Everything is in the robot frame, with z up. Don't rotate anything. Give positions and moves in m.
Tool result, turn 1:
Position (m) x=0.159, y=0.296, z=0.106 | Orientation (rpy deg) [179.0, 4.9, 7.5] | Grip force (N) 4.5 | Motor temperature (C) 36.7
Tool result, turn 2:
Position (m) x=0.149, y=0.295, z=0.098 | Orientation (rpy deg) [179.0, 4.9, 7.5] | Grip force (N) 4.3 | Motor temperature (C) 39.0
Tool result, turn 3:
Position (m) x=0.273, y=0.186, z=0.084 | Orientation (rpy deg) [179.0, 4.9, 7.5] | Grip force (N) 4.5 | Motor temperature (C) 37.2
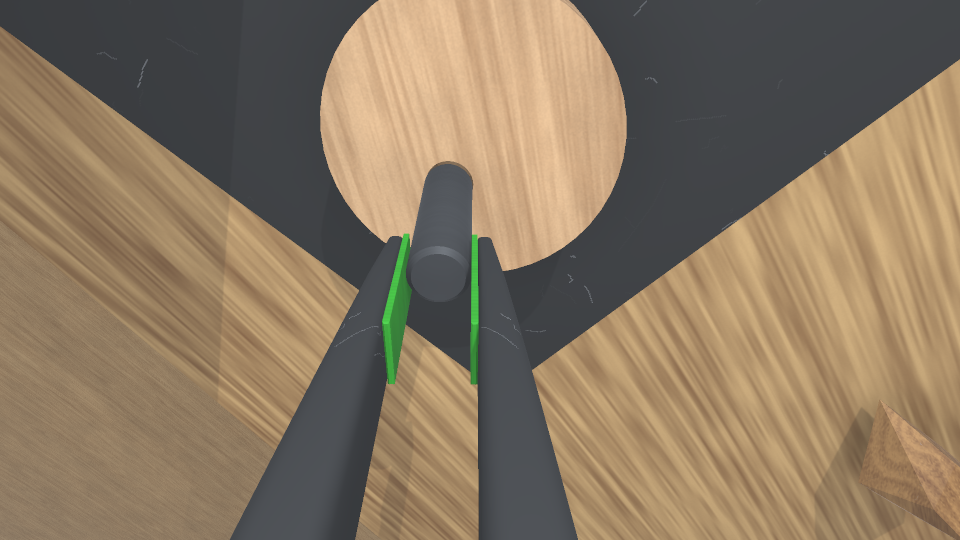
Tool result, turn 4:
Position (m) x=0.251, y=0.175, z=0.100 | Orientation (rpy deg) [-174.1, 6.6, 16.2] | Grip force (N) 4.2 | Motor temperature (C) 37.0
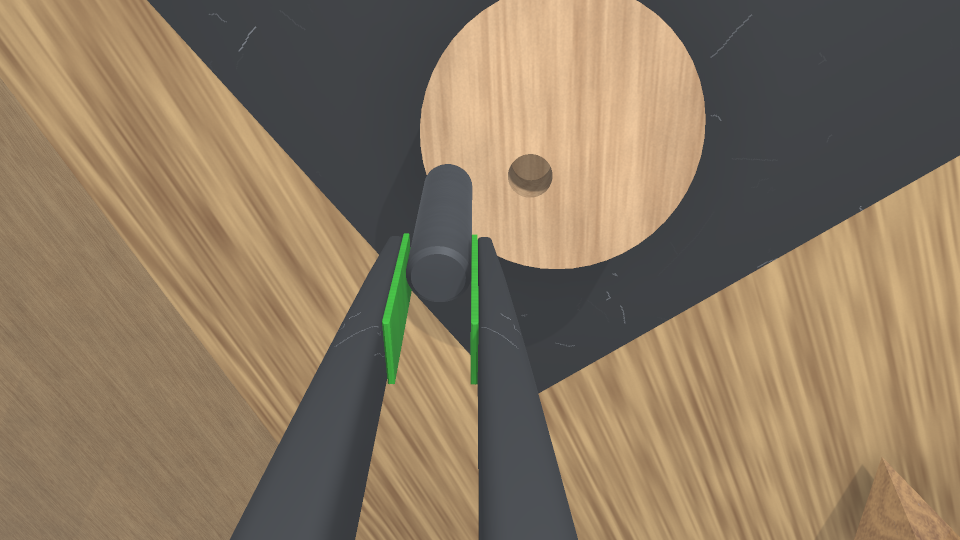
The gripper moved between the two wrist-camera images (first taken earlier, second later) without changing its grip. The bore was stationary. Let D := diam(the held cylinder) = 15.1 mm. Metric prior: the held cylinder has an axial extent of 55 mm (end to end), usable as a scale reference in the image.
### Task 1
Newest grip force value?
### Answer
4.2 N
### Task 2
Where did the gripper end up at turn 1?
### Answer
x=0.159, y=0.296, z=0.106
